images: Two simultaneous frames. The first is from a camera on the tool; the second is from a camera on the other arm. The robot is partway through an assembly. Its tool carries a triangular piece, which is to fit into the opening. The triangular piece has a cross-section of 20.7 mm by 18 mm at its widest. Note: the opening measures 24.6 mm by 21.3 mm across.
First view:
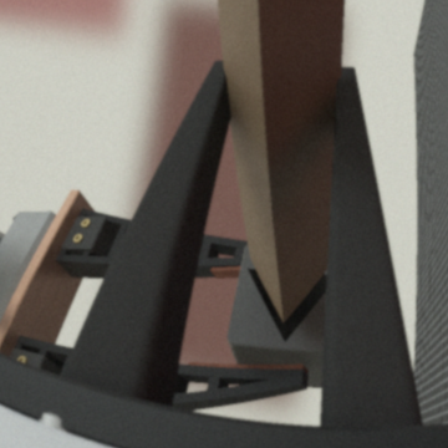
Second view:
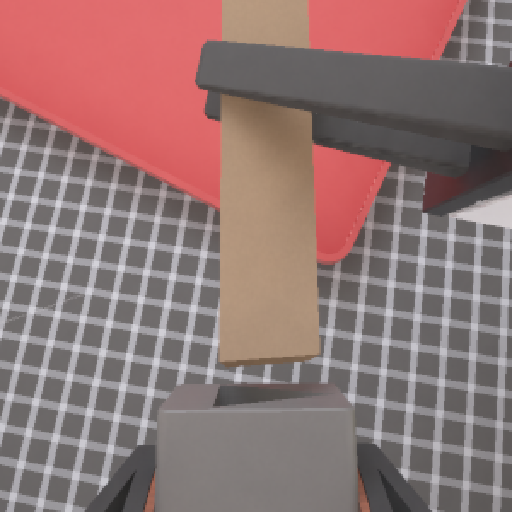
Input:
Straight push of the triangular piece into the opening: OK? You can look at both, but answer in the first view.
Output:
Yes. It's lined up and straight, so guide it straight in.
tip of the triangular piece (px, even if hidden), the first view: [288, 283]
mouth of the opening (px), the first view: [290, 294]
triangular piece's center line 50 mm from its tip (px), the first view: [278, 130]
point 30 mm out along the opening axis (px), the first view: [284, 224]
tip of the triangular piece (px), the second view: [255, 361]
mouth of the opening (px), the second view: [256, 394]
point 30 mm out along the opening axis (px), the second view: [254, 226]
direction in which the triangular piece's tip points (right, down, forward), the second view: [0.01, 0.96, -0.28]
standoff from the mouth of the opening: 6 mm
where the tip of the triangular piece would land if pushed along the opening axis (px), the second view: [255, 394]
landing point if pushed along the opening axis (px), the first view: [289, 293]
